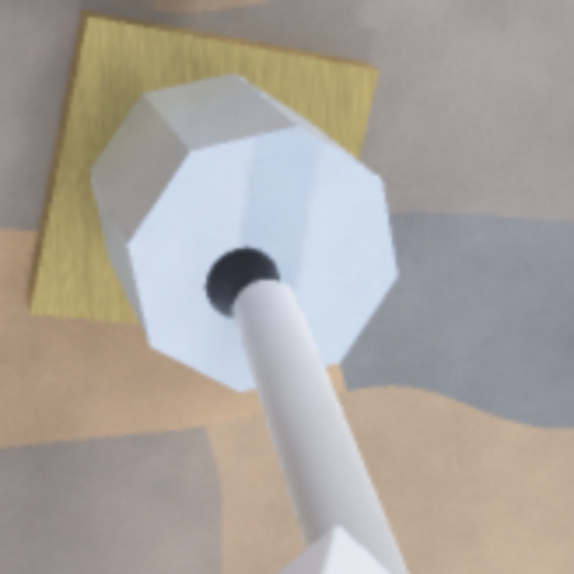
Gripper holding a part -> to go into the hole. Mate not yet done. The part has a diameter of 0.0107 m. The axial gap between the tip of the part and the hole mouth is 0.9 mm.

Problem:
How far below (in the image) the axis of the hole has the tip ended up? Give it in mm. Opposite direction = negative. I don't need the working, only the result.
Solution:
4
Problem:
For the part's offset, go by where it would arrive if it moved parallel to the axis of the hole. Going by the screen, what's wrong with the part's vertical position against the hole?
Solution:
It's low
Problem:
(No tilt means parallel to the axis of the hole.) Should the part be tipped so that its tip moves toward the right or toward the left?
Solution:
Its tip should move toward the left.
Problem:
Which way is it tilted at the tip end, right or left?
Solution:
right
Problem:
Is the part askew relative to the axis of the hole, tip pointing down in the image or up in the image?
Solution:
Up
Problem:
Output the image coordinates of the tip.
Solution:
(264, 305)
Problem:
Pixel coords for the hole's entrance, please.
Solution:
(242, 283)
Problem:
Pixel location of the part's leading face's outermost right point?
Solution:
(292, 302)
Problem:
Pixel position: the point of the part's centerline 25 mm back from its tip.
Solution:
(292, 383)
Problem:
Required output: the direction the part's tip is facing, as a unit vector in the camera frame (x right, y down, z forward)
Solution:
[-0.31, -0.36, 0.88]
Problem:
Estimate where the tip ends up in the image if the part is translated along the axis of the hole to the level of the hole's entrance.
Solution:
(262, 304)
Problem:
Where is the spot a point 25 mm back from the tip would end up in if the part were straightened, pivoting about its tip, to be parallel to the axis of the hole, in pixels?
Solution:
(305, 361)
